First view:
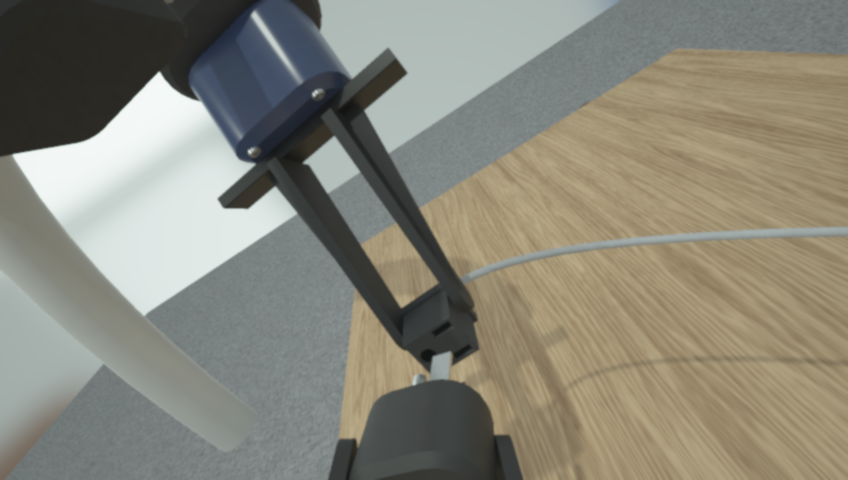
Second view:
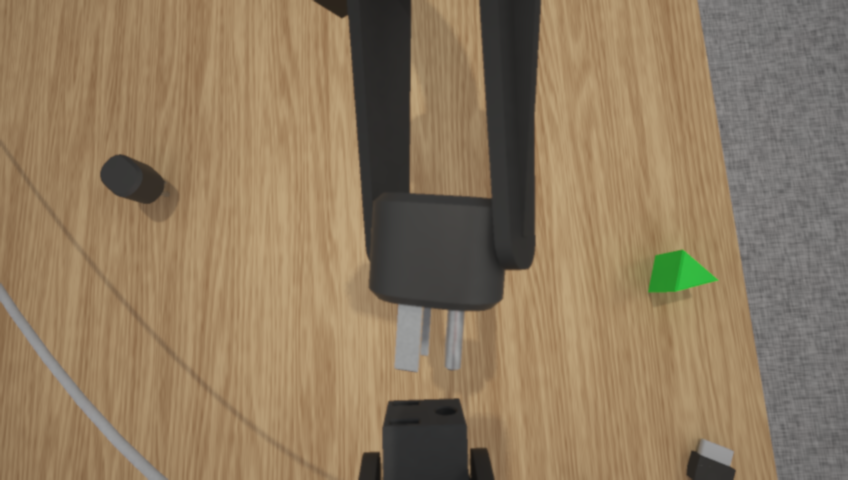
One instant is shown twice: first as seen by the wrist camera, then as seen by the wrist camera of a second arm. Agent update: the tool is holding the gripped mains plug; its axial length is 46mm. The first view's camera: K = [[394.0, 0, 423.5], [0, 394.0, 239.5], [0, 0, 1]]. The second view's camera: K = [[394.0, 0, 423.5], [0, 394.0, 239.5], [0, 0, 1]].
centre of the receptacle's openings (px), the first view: (441, 348)
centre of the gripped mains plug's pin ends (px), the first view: (436, 373)
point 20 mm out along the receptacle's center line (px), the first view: (444, 388)
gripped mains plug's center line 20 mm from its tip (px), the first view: (430, 421)
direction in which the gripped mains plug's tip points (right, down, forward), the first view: [0.12, -0.37, 0.92]
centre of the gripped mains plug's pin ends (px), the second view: (430, 364)
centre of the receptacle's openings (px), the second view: (424, 411)
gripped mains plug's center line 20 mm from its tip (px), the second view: (435, 292)
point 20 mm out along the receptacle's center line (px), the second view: (422, 337)
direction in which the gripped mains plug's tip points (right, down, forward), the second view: [-0.07, 1.00, 0.05]
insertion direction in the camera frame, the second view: [0.03, 1.00, -0.04]
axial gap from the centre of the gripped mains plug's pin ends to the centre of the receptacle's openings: 1.3 cm
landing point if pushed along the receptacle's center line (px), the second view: (432, 412)
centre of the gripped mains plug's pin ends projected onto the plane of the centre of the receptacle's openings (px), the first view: (434, 349)

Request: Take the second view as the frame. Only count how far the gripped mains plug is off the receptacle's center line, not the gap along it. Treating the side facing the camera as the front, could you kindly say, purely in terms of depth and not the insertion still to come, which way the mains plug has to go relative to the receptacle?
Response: Toward the back

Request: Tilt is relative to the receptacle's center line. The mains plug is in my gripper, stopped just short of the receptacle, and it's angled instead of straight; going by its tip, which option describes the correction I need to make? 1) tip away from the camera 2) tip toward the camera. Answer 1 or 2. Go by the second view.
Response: 2

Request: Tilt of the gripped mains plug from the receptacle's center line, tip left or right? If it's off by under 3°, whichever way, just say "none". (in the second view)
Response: left

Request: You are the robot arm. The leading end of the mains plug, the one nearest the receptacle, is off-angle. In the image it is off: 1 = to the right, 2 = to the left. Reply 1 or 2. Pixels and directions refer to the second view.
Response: 2

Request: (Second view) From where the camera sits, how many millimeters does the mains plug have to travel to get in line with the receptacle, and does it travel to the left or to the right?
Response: 2 mm, to the left

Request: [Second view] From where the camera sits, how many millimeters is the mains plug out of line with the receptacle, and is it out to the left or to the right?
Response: 2 mm, to the right

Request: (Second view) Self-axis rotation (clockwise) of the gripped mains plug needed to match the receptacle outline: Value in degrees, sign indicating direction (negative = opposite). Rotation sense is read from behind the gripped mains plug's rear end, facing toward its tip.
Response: -13

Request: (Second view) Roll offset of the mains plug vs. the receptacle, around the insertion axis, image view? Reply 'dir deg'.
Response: cw 13

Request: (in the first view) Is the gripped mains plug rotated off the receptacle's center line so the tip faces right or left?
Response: right

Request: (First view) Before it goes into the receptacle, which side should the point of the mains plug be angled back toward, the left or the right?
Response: It should be angled back toward the left.

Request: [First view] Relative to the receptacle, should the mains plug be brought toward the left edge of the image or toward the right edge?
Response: It should be brought toward the right edge.

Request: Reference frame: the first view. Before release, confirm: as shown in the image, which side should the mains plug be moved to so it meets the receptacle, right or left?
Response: Right
